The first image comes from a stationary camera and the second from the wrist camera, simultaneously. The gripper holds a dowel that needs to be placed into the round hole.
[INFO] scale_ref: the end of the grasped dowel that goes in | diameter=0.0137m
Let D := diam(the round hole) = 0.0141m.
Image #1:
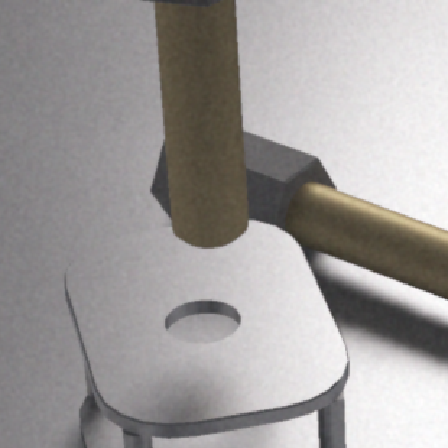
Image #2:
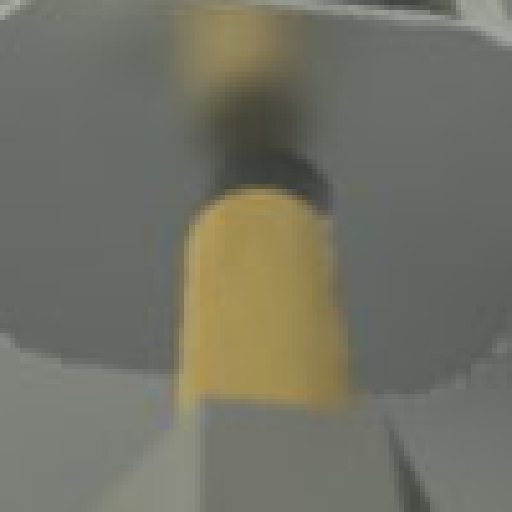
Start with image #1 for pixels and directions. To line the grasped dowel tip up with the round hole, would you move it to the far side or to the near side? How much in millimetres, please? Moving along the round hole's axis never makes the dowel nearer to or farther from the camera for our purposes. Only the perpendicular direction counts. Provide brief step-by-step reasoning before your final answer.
Image #1: tip at (210, 232), round hole at (202, 321)
Image #2: tip at (259, 247), round hole at (267, 208)
Let g be the gap along the axis, d the offset away from image #1's camera, and s the offset to the right in image #1
s ≈ 2.6 mm
In image #1 it looks 15.7 mm out along the axis: 0.83 g + 0.56 d = 15.7
In image #2 it looks -1.0 mm across the axis (right is positive): -0.94 d + 0.35 s = -1.0
Solving: g = 17.5 mm, d = 2.0 mm
Answer: near side, 2.0 mm

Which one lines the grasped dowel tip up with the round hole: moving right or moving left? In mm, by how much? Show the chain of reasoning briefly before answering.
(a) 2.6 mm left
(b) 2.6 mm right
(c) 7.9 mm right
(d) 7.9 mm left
Tip at (210, 232), round hole at (202, 321)
Gap along the axis ≈ 17.7 mm
Pushed straight in, it lands at (216, 314)
Its miss has a component of 14.1 px right
Scale that way ≈ 5.48 px/mm
Offset = 14.1 / 5.48 = 2.6 mm
Answer: a
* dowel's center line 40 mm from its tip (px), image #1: (196, 31)
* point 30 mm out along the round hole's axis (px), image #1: (192, 179)
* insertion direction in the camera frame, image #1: [0.04, 0.81, 0.59]
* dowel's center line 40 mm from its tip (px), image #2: (269, 455)
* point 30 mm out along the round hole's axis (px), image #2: (274, 330)
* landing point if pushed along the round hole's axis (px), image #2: (256, 182)
